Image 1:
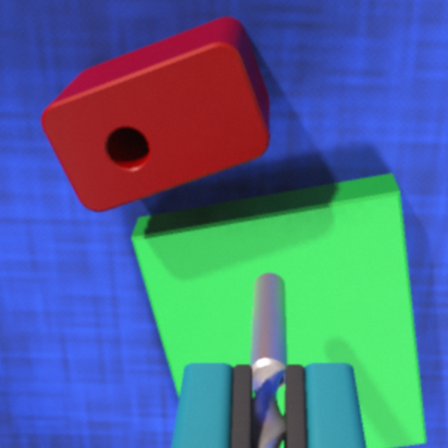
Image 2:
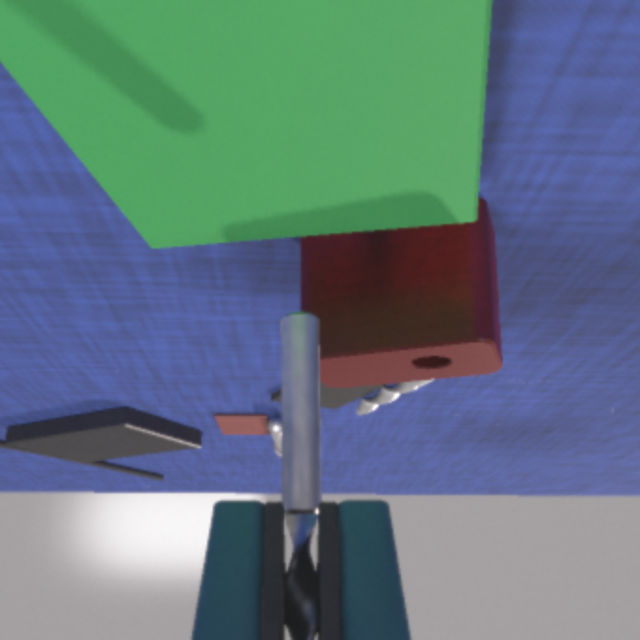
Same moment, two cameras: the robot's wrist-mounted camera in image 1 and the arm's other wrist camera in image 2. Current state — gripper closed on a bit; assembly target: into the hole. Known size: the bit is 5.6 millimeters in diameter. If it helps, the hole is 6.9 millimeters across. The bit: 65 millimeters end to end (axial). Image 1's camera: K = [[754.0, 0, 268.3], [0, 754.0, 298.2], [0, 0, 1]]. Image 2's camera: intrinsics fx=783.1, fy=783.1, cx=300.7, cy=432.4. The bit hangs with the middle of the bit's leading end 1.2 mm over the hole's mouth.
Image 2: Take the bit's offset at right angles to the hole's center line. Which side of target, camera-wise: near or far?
Near.

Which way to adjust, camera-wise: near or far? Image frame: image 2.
Far.

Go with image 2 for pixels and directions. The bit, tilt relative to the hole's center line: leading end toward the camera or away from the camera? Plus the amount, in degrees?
Toward, 0.7 deg

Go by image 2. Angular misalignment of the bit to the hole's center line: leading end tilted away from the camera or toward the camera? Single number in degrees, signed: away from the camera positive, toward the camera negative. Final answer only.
-0.7
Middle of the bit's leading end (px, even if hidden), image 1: (269, 285)
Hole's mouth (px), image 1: (127, 148)
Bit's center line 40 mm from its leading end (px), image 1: (267, 424)
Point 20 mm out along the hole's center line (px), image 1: (104, 192)
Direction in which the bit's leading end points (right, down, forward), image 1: [0.01, -0.47, 0.88]
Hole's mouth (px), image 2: (431, 362)
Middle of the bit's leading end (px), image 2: (300, 317)
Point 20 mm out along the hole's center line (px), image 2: (435, 473)
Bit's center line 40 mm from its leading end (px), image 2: (302, 595)
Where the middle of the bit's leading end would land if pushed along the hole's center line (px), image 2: (300, 309)
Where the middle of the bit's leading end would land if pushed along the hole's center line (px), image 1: (269, 282)
